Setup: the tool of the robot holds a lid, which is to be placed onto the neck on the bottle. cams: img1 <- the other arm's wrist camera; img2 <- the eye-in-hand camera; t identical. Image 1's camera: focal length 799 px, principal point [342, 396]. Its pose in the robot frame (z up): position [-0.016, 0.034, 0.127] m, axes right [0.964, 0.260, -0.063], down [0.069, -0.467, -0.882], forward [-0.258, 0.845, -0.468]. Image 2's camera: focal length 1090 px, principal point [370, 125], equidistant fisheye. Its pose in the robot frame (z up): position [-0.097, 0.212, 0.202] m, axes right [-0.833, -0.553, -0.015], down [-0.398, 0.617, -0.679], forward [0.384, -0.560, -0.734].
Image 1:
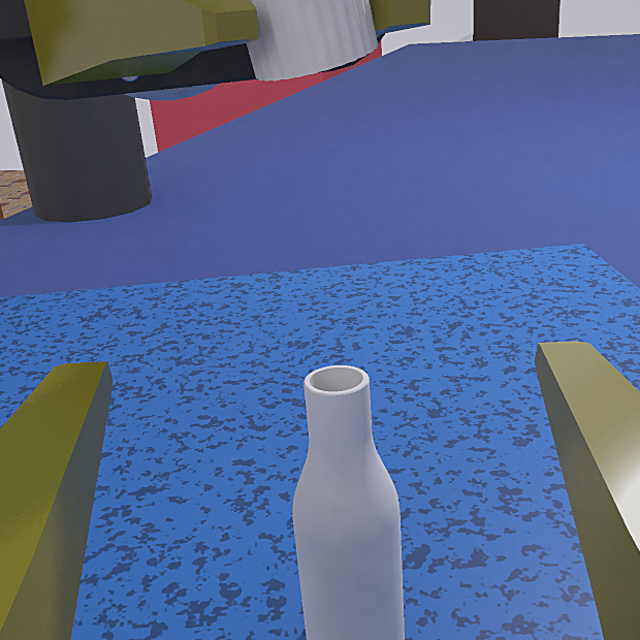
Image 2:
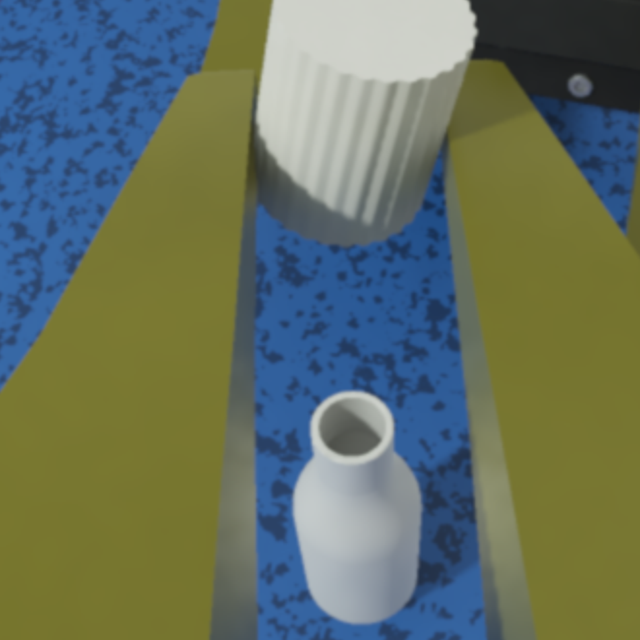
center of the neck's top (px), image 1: [336, 379]
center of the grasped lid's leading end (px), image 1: [316, 60]
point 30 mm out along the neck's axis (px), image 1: [324, 212]
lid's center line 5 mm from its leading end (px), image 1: [307, 24]
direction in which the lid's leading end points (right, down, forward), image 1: [0.23, 0.82, 0.53]
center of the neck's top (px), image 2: [352, 426]
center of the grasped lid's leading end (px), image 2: [337, 176]
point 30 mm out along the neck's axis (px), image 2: [344, 312]
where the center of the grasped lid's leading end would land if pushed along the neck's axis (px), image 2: [352, 415]
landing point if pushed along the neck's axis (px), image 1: [339, 383]

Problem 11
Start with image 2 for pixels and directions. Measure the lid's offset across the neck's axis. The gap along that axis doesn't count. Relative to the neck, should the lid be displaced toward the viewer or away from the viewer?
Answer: Toward the viewer

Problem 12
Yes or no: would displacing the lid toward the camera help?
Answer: Yes

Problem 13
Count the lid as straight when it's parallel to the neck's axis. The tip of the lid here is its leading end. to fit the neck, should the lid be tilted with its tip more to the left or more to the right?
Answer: right

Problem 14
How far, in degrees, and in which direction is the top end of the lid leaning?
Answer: 11° to the right

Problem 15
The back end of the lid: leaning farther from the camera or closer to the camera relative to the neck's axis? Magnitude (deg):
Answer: 1° farther

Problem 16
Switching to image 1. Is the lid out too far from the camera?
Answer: No

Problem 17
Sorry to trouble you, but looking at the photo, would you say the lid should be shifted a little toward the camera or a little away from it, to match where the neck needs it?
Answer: away
